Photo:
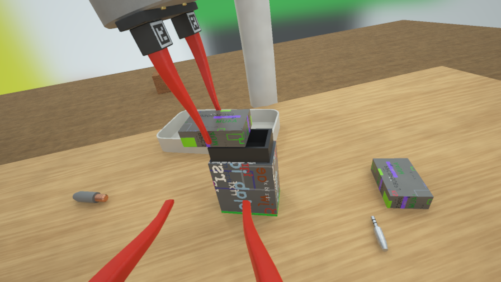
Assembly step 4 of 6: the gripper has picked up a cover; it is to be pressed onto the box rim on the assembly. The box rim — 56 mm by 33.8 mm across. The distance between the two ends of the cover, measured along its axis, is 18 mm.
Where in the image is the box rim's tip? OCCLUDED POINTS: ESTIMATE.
(240, 137)
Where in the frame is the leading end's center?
(219, 135)
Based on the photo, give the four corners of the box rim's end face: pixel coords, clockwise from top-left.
(218, 129), (272, 128), (268, 148), (207, 148)
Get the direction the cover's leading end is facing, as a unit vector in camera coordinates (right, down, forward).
[0.14, 0.81, 0.57]
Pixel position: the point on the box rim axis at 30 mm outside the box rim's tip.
(235, 109)
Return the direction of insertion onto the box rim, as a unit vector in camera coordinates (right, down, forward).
[0.12, 0.83, 0.54]
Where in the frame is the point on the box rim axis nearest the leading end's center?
(240, 136)
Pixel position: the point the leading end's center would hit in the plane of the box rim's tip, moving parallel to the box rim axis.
(219, 136)
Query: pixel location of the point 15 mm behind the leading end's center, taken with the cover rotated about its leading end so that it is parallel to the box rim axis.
(216, 122)
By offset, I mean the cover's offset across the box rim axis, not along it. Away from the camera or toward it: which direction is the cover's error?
Away from the camera.
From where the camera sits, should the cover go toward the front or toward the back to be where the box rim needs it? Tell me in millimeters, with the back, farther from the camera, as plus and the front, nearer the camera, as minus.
-10.4 mm
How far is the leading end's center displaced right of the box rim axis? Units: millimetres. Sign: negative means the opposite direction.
-19.9
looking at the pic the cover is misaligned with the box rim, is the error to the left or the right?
to the left
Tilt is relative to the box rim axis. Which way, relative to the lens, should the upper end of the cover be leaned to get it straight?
Away from the lens
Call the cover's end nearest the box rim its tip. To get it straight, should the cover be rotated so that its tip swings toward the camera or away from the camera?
Toward the camera
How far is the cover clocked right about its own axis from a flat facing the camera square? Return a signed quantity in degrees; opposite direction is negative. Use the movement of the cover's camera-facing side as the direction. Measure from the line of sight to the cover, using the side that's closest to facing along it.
-24
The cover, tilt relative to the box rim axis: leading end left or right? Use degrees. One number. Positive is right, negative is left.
1
